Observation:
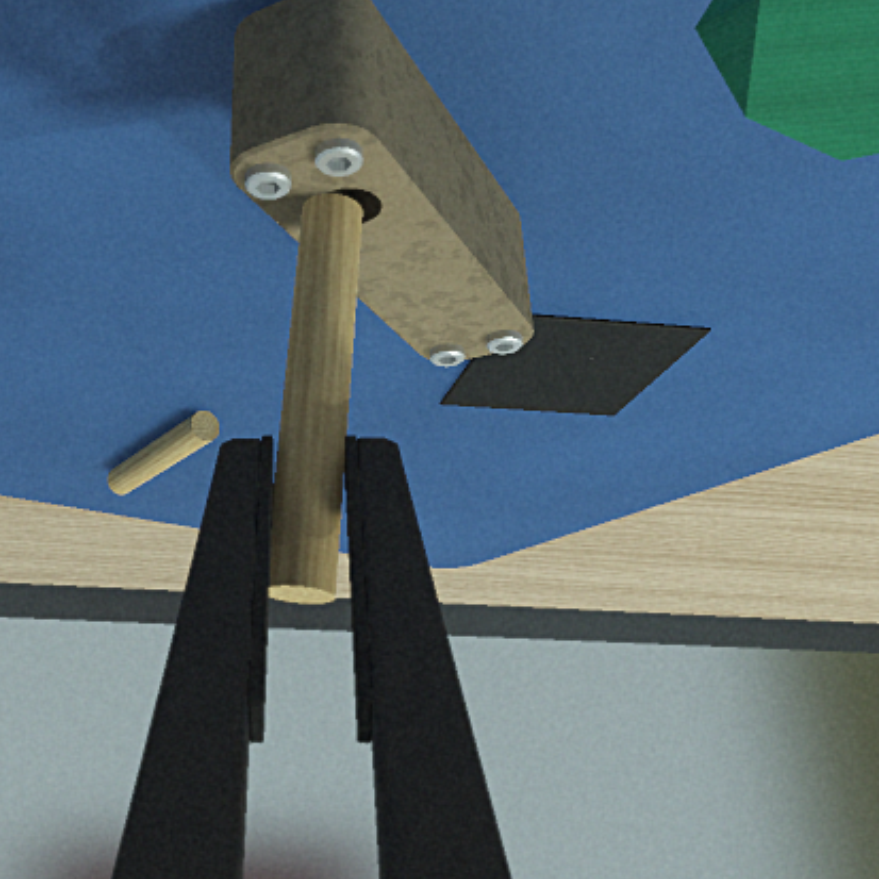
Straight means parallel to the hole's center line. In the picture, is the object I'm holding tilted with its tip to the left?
No
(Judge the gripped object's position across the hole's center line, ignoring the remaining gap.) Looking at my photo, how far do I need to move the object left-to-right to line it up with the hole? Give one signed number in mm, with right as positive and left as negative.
+2 mm
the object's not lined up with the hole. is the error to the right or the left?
to the left
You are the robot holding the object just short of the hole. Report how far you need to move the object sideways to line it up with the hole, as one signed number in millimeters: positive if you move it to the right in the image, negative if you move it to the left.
+2 mm
